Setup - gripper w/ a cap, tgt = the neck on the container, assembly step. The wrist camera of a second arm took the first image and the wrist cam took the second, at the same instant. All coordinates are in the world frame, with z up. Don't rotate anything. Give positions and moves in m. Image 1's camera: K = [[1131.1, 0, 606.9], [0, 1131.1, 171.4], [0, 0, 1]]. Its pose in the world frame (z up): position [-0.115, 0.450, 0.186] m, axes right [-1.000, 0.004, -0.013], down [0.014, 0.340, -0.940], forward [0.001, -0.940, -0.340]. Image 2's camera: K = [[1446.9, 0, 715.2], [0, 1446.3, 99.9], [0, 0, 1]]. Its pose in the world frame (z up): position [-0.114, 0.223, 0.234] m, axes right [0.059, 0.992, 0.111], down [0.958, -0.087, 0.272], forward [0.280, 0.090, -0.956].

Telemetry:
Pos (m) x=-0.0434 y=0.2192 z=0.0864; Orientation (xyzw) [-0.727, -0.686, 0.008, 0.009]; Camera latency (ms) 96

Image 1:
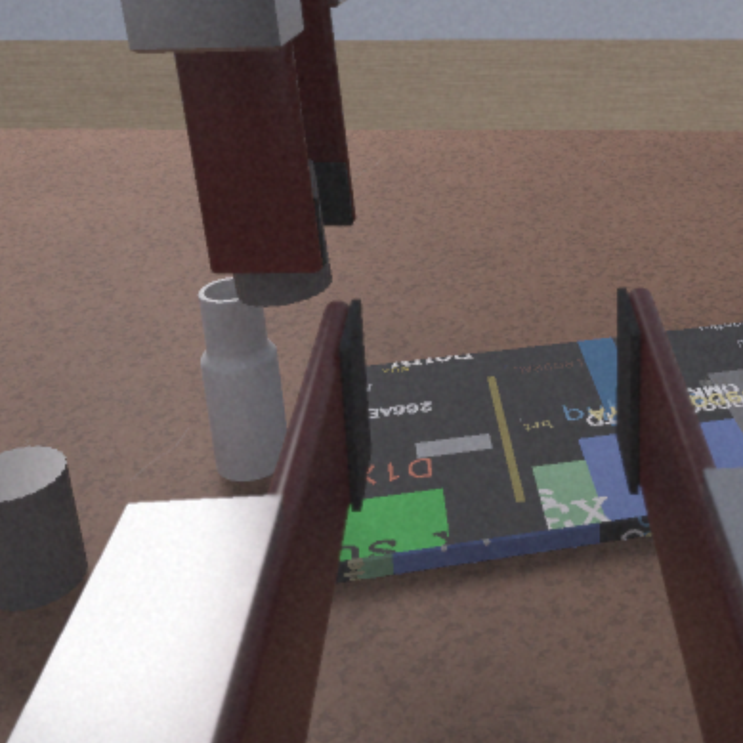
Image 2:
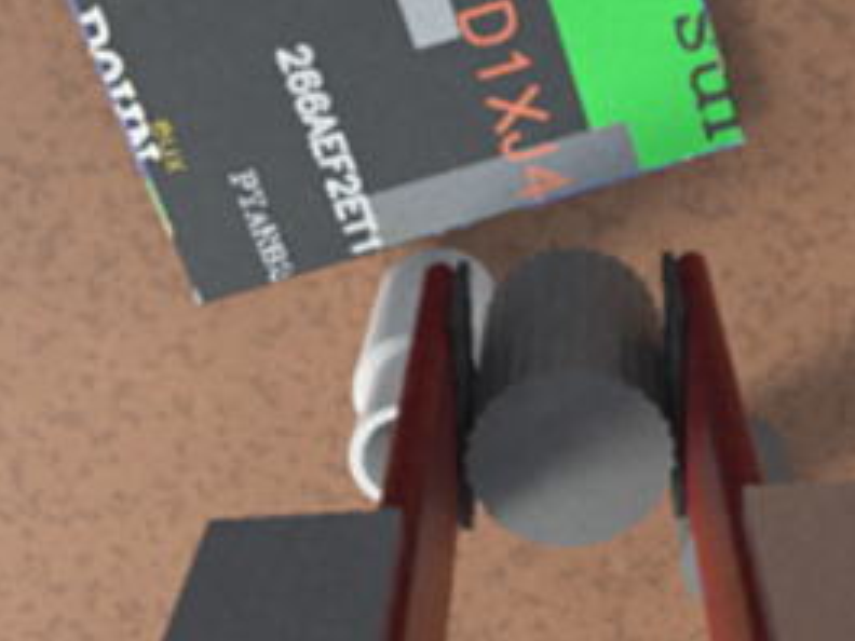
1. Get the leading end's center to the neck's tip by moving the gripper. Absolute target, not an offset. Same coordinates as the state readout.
x=-0.0226 y=0.1968 z=0.0754
